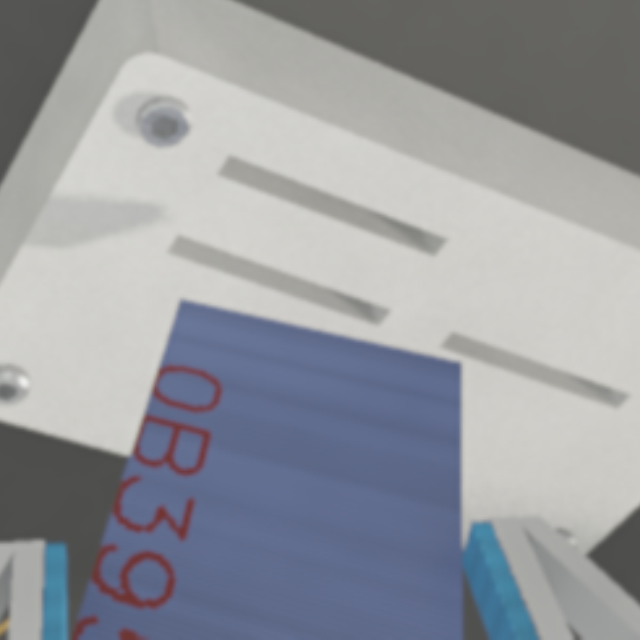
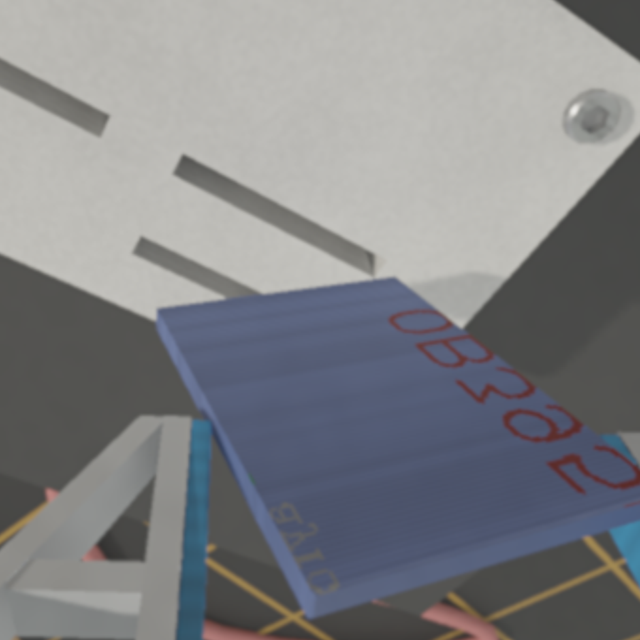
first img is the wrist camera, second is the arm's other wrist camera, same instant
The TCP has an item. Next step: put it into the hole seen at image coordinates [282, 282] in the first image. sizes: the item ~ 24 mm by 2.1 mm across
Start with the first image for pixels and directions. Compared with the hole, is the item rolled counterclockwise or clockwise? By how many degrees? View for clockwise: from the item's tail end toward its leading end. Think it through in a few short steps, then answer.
Across its leading end, its midline runs from (180, 304) to (459, 368)
Matched to the hole, that would run from (195, 266) to (434, 403)
So it's rolled about 26° counterclockwise
Answer: 26° counterclockwise

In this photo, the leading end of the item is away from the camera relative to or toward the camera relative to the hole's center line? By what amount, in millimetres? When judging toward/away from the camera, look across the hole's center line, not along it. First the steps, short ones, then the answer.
The first image: leading end at (315, 335), hole at (282, 282)
The second image: leading end at (280, 300), hole at (284, 219)
Let g be the gap along the axis, d the offset away from the first image's camera, and s the offset to the right in the first image
s ≈ 1.6 mm
In the first image it looks 4.9 mm out along the axis: 0.7 g + 0.71 d - 0.01 s = 4.9
In the second image it looks 7.3 mm out along the axis: 0.44 g - 0.9 d + 0.07 s = 7.3
Solving: g = 10.1 mm, d = -3.0 mm
Answer: 3.0 mm toward

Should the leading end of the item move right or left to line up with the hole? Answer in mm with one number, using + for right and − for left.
-1.6

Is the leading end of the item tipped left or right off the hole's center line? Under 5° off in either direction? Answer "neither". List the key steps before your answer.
Leading end at (315, 335)
20 mm back along its center line: (279, 565)
If it were straight, that would be at (382, 561)
The difference has a component of 101.1 px left
At about 14.68 px/mm, that's 101.1 / 14.68 = 6.9 mm
Its tail end leans asin(6.9 / 20) = 20° that way, so its leading end points right
Answer: right
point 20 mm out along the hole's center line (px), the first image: (331, 463)
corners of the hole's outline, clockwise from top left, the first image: (177, 233), (392, 309), (378, 326), (165, 252)
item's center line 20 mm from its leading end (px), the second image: (392, 425)
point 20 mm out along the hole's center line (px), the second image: (299, 330)
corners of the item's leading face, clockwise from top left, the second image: (155, 306), (394, 275), (390, 294), (156, 327)
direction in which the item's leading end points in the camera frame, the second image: [-0.34, -0.51, 0.79]
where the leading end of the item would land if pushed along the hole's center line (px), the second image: (275, 249)
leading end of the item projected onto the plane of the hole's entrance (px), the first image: (291, 254)

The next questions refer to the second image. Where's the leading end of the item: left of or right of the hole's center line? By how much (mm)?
1.3 mm left
